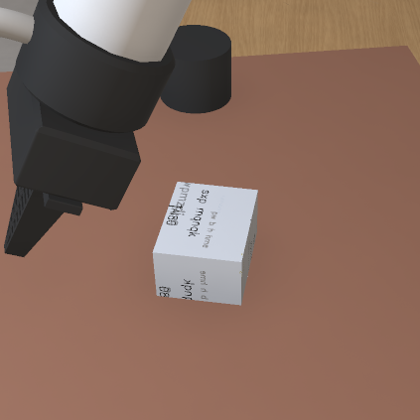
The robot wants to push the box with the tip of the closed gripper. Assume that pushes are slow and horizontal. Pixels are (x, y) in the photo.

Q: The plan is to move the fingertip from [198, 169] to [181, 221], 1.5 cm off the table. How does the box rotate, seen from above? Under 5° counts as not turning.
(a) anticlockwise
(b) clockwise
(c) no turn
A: a
